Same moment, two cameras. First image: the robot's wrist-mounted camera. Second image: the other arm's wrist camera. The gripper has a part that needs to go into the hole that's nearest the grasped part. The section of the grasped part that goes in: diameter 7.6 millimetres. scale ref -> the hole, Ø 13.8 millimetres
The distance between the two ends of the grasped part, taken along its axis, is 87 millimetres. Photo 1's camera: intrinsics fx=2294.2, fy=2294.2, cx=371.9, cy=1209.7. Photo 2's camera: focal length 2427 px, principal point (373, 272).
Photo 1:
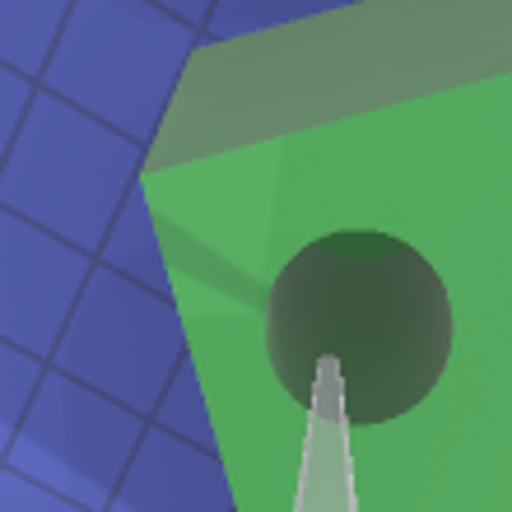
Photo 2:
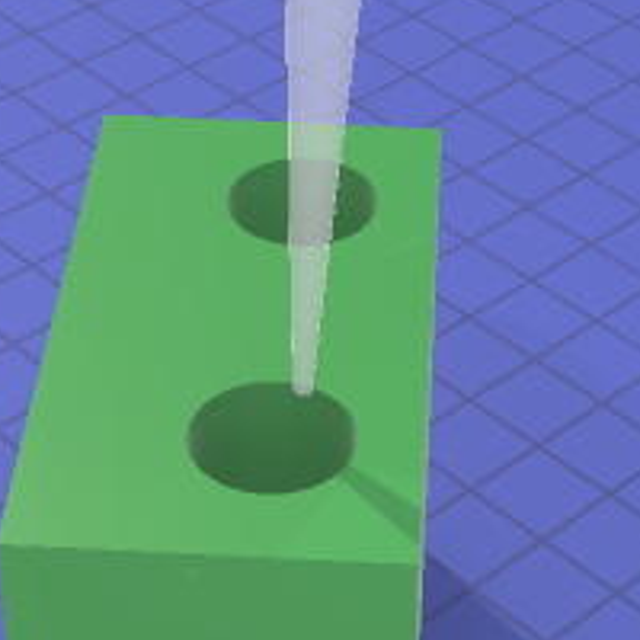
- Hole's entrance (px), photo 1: (358, 329)
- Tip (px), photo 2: (302, 390)
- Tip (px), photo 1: (328, 365)
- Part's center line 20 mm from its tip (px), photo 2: (314, 163)
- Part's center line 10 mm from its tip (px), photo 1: (327, 429)
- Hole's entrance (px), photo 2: (272, 436)
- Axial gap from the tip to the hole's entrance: 4 mm
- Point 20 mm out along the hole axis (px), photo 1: (355, 409)

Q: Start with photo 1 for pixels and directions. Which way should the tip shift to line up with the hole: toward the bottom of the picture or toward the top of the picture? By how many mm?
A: 1 mm up

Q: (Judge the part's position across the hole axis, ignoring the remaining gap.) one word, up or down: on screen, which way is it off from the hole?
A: down
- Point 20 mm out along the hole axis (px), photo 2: (270, 235)

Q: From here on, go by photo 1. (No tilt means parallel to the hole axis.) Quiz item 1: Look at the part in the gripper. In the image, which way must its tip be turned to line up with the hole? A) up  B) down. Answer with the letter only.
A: B

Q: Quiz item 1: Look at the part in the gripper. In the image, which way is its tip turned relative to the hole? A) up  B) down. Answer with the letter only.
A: A
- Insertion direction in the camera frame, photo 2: [-0.02, 0.80, 0.61]
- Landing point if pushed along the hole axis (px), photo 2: (302, 431)
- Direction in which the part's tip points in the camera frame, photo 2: [-0.06, 0.88, 0.47]
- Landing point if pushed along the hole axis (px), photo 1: (330, 349)
